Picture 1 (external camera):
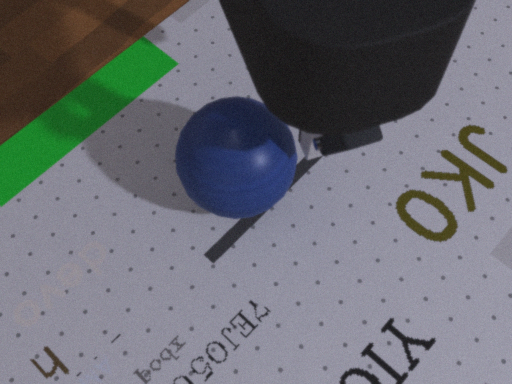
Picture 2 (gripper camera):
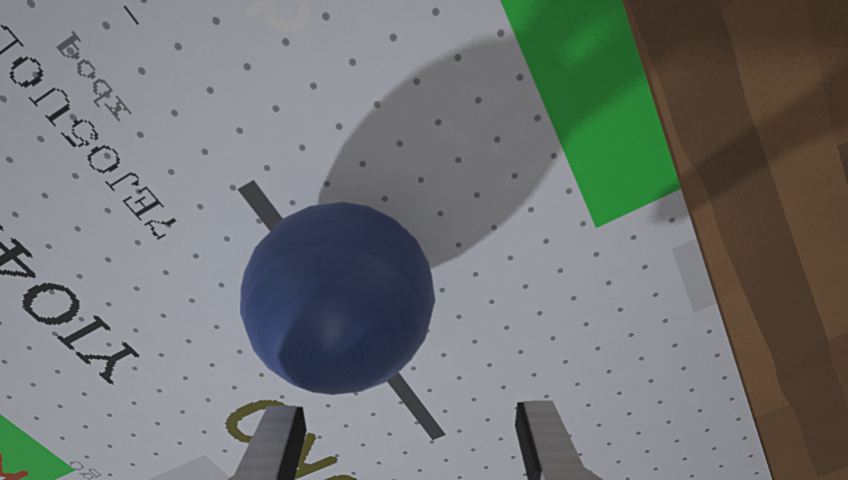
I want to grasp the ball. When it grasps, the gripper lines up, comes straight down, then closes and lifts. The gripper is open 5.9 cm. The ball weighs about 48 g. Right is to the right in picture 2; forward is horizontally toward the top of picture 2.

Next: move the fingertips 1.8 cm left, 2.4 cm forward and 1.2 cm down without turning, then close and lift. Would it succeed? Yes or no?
Yes

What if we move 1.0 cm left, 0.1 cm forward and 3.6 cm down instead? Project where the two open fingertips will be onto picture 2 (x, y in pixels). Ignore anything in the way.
(297, 335) and (467, 332)

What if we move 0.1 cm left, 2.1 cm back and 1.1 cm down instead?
(316, 437) and (499, 433)

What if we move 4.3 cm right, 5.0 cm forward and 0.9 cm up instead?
(469, 281) and (740, 276)

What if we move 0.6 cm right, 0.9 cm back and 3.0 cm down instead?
(344, 367) and (514, 363)

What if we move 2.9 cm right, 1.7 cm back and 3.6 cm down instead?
(411, 371) and (572, 368)
